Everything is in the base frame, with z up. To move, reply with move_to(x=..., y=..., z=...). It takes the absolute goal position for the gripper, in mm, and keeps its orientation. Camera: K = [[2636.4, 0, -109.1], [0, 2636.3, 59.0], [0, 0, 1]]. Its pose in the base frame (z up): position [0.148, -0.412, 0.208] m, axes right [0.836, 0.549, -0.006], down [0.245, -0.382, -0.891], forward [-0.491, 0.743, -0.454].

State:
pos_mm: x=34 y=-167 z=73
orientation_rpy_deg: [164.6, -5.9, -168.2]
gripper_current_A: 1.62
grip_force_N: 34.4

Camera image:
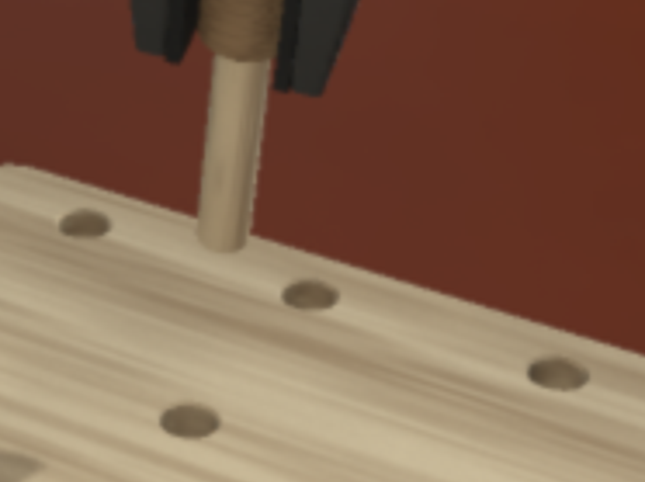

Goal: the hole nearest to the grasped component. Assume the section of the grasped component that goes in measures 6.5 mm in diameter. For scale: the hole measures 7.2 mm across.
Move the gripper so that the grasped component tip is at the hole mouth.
move_to(x=36, y=-178, z=53)

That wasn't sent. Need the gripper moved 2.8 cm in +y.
move_to(x=34, y=-139, z=73)
